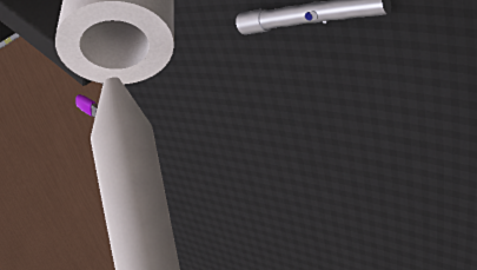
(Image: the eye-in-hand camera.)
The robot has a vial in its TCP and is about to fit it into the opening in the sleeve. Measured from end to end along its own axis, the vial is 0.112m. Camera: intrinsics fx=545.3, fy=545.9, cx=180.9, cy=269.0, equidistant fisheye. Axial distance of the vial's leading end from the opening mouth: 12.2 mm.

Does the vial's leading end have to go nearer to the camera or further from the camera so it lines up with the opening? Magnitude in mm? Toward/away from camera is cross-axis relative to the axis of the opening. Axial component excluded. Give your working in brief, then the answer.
Tip at (111, 79), opening at (114, 45)
Gap along the axis ≈ 12.2 mm
Pushed straight in, it lands at (114, 47)
Its miss has a component of 2.0 px further from the camera
Scale that way ≈ 2.55 px/mm
Offset = 2.0 / 2.55 = 0.8 mm
So: Nearer, 0.8 mm
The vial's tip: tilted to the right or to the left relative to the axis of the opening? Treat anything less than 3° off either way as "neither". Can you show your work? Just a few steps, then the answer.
Tip at (111, 79)
30 mm back along its center line: (132, 190)
If it were straight, that would be at (103, 176)
The difference has a component of 31.1 px to the right
At about 4.1 px/mm, that's 31.1 / 4.1 = 7.6 mm
Its back end leans asin(7.6 / 30) = 15° that way, so its tip points to the left
So: Left
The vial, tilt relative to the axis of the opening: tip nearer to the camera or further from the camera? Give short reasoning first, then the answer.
If it were straight, the vial would be seen about 48° from end-on
It's seen about 73° from end-on
Its back end leans 73 - 48 = 25° further from the camera, so its tip points nearer to the camera
So: Nearer
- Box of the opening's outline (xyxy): [79, 20, 149, 69]
